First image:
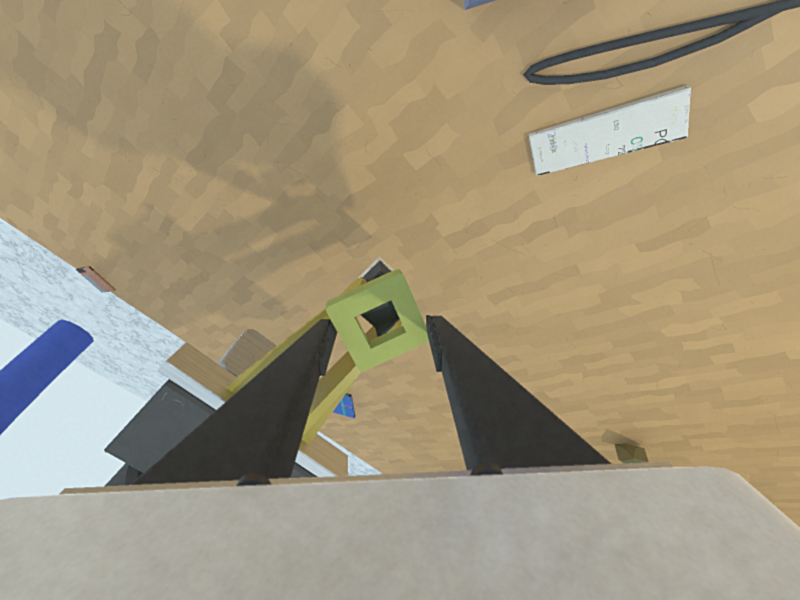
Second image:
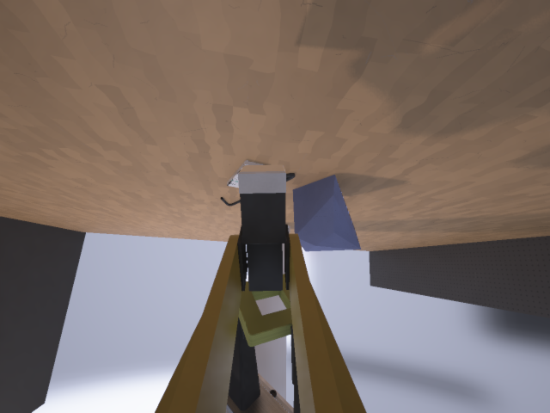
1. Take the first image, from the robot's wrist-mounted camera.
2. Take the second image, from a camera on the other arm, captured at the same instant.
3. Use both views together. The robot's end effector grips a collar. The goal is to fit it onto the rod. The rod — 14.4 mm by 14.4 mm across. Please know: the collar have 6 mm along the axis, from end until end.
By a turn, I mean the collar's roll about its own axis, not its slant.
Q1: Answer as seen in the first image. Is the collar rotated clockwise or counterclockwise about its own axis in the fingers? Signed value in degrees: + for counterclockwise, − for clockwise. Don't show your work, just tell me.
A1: 21
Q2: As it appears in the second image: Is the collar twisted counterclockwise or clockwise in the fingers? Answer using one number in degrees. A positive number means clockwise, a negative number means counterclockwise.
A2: 21
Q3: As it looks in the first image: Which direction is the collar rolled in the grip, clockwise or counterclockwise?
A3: Counterclockwise
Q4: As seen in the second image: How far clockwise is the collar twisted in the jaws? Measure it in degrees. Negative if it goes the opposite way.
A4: 21
